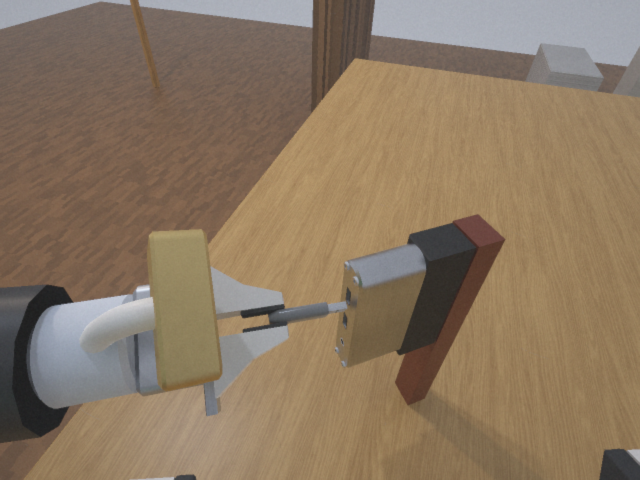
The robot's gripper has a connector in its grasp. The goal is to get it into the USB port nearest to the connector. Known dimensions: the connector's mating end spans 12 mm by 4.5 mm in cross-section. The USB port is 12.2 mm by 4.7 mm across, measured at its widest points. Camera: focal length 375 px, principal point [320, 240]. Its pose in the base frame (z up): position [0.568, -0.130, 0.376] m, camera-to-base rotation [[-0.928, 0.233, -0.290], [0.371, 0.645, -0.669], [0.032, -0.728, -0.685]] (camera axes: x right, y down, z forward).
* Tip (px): [344, 306]
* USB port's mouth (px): [348, 296]
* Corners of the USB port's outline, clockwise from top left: [347, 287], [350, 293], [349, 305], [345, 299]
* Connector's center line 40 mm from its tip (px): [280, 317]
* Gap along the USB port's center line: 3.1 mm
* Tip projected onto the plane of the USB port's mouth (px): [349, 304]
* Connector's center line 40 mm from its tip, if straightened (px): [282, 325]
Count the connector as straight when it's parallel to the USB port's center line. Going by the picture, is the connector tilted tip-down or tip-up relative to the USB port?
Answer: tip-down
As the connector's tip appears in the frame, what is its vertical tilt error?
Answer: Tip tilted down
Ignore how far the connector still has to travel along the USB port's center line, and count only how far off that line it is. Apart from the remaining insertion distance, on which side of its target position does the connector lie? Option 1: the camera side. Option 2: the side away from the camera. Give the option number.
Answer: 2
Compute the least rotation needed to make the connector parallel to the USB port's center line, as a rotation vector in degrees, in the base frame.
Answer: [0, 0, 9]
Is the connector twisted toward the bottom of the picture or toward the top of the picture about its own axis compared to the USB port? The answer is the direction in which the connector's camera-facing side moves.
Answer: Down
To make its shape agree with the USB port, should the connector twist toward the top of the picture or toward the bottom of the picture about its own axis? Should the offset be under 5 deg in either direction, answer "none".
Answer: Up
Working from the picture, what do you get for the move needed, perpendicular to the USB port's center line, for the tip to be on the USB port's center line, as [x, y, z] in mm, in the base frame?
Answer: [0.0, -2.6, 5.3]
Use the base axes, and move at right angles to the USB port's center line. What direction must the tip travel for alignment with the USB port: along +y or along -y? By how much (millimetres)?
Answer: -y, 2.6 mm
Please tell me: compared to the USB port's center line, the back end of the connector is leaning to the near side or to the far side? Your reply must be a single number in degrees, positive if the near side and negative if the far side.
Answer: -5
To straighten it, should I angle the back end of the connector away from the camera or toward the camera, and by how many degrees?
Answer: Toward the camera, 5 degrees
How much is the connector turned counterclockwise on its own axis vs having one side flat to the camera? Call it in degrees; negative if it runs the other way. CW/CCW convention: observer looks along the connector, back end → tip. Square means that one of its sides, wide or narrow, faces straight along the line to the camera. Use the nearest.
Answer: 7
